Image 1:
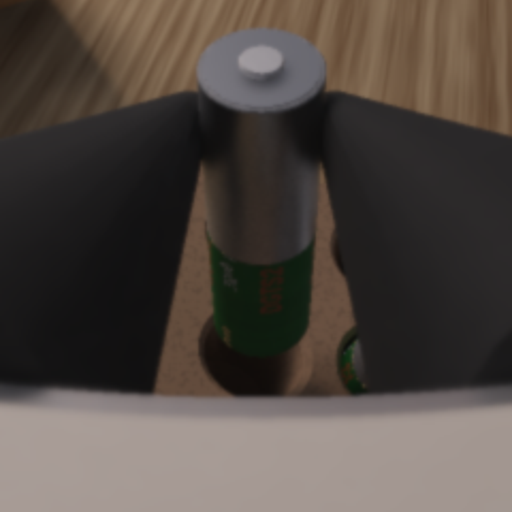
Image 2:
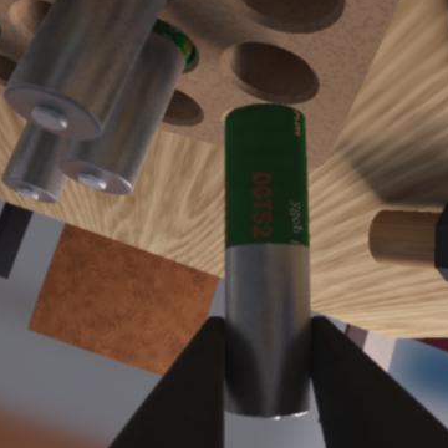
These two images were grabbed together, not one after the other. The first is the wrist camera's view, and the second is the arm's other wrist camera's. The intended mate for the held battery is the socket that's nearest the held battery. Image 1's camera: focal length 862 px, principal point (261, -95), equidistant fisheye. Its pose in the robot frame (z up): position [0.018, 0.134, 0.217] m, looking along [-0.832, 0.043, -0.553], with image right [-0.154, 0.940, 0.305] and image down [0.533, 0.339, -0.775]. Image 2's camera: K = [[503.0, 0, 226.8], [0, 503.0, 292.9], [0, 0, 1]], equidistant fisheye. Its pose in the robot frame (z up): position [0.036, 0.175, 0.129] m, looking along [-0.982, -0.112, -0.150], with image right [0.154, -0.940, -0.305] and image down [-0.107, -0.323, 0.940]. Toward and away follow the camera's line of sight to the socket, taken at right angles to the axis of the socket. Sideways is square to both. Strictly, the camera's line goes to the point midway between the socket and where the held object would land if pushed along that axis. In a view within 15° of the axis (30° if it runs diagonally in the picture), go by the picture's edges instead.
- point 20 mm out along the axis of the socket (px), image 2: (243, 147)
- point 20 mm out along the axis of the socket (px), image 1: (289, 310)
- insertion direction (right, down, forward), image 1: [-0.31, 0.78, 0.55]
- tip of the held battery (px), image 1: (261, 317)
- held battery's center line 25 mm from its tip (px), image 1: (261, 241)
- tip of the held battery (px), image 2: (265, 118)
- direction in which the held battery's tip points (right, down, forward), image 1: [0.00, 0.86, 0.50]
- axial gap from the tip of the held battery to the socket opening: 10.1 mm
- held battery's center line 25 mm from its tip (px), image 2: (267, 225)
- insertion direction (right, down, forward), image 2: [0.31, -0.94, 0.15]
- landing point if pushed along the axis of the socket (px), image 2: (276, 84)
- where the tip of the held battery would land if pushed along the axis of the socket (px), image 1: (246, 338)
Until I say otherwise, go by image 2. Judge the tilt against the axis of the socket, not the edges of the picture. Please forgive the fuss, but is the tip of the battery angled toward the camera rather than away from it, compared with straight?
Yes
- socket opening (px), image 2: (269, 75)
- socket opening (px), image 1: (256, 353)
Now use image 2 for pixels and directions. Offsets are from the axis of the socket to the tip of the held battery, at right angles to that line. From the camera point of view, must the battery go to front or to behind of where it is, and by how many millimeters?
To front, 2.7 mm
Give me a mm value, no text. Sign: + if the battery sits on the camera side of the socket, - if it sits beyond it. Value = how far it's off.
-2.7
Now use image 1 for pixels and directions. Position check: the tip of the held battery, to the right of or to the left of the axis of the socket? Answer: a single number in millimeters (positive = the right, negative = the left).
-3.4
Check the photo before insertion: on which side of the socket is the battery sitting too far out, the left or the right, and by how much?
The left, 3.4 mm
